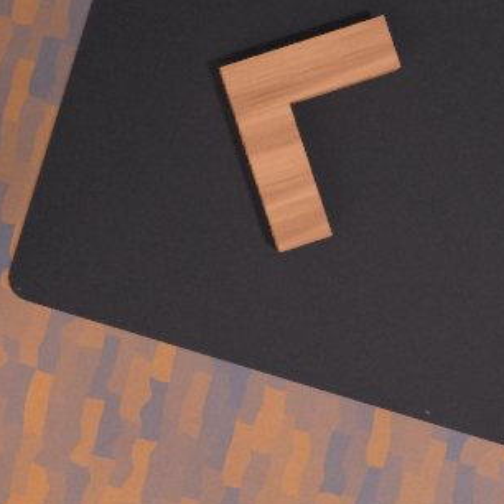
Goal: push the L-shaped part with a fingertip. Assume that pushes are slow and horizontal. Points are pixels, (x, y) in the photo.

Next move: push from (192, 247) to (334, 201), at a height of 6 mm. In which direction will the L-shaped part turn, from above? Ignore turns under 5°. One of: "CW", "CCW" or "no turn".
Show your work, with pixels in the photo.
In the photo, it goes mostly right.
The center of mass is at (297, 117).
The push's line passes below the center of mass.
Pushing right, below the center of mass, turns it counterclockwise.
Answer: CCW
